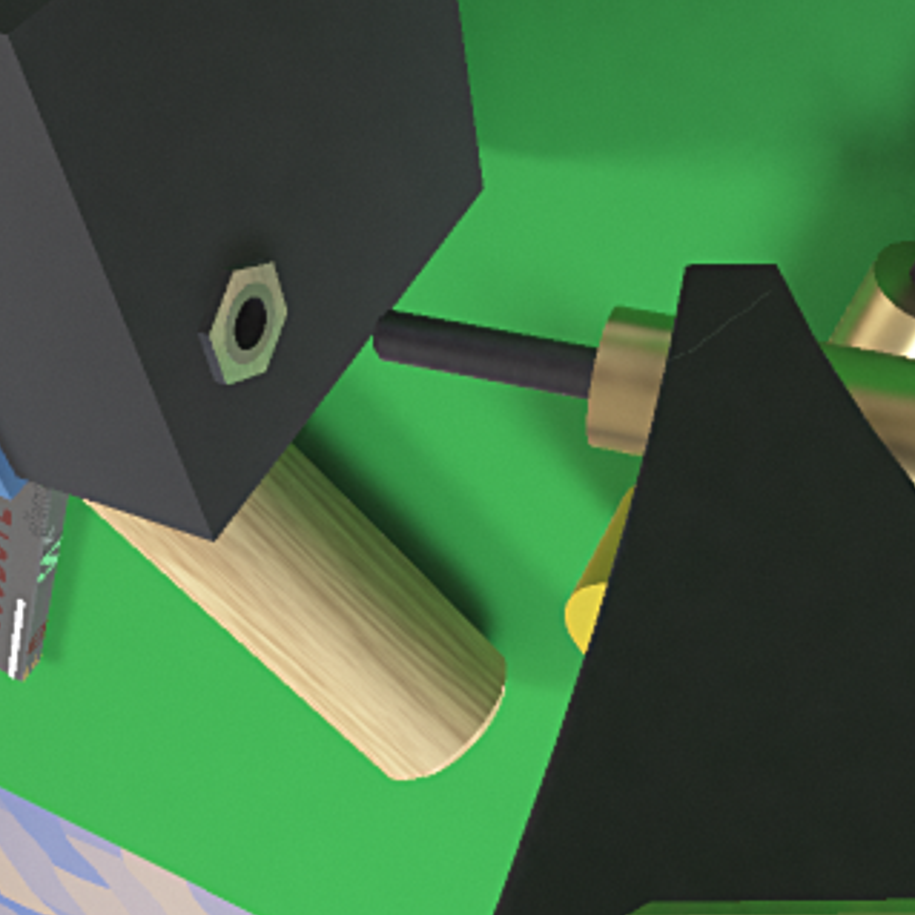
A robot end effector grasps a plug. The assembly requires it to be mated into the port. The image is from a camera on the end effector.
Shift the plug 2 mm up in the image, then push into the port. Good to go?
No. That move goes the wrong way. Tilt the plug's back end 4° down in the image and 8° towards the camera, pivoting on its tip. Shift the plug 2 mm down in the image. Then slide it straight in.
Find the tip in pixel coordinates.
[379, 333]
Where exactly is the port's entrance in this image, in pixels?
[250, 323]
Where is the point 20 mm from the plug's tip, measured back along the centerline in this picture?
[631, 380]
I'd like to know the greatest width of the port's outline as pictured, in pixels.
55
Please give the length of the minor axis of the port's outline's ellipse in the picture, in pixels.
30
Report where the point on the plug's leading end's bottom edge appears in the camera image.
[376, 351]
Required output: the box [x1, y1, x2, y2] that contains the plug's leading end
[372, 315, 386, 351]
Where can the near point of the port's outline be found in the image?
[235, 319]
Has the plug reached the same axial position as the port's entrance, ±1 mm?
No
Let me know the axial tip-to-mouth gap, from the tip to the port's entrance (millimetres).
11
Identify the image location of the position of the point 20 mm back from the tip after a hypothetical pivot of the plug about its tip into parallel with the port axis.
[619, 395]
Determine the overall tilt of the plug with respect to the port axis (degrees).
9
